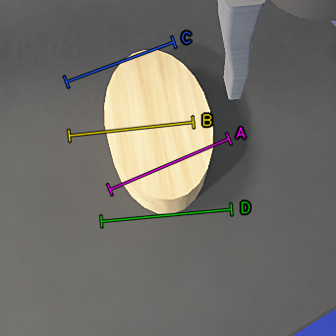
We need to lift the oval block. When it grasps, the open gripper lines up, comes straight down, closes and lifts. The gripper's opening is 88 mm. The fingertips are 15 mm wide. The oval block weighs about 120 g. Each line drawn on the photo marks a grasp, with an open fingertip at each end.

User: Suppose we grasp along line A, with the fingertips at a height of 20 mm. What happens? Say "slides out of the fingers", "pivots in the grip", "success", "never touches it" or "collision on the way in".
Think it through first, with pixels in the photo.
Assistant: Open fingertips: (109, 189) and (228, 138)
Way in: clear.
The fingers overlap it by 10 mm from their tips.
Width at the pads: 65 mm
Once gripped, the pads press on it about 15° from head-on.
Weight: about 120 g
Center of mass: (157, 129), 30 mm horizontally from the middle of where it's gripped
The pads can hold that.
Answer: success
